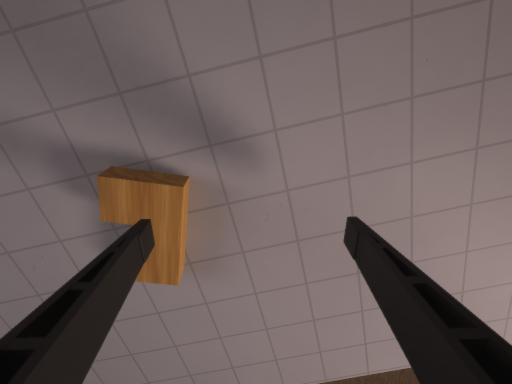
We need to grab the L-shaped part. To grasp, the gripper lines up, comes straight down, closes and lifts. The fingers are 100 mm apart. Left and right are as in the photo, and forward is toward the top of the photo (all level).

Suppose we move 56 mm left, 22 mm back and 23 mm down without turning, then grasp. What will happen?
It's held firmly, and lifts cleanly.

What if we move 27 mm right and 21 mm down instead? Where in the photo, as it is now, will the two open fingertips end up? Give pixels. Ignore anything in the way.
(210, 212) and (377, 210)

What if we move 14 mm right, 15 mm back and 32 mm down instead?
(193, 225) and (346, 223)
